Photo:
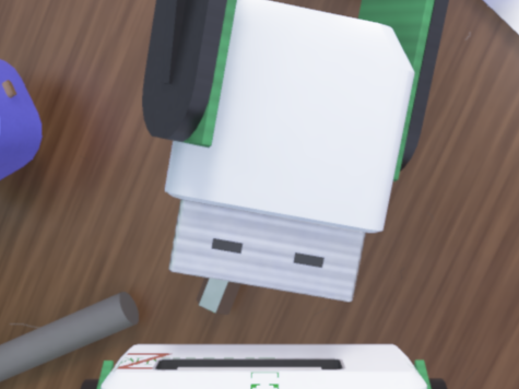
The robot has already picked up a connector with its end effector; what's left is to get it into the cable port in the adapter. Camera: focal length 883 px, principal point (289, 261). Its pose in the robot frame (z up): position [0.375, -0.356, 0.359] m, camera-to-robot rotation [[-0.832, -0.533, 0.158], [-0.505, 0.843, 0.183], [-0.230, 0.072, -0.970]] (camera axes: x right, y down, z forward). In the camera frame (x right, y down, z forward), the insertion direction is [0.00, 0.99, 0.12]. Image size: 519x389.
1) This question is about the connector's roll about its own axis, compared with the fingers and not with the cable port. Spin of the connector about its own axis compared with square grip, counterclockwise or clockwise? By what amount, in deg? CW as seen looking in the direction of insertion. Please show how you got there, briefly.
Across its leading end, its midline runs from (169, 267) to (349, 298)
Square in the fingers, that would run from (178, 276) to (333, 289)
So it's rolled about 27° clockwise
Answer: 27° clockwise
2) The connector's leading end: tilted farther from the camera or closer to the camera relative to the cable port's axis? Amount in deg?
1° farther
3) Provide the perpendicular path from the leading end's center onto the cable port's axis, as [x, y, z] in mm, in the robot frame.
[1.8, 1.0, -0.9]
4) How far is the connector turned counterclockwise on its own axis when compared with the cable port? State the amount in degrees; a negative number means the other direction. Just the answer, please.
+4
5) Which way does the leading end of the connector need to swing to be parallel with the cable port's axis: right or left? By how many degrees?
10° right
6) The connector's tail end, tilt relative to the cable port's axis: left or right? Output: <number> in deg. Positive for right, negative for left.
+10
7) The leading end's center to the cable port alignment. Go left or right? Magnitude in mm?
1.8 mm left
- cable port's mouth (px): (249, 364)
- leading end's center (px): (260, 283)
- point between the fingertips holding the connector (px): (277, 159)
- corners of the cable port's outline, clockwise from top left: (159, 359), (339, 358), (343, 369), (154, 370)
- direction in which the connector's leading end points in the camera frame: [-0.18, 0.98, 0.12]
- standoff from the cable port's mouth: 13.8 mm
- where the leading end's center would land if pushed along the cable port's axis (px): (260, 366)
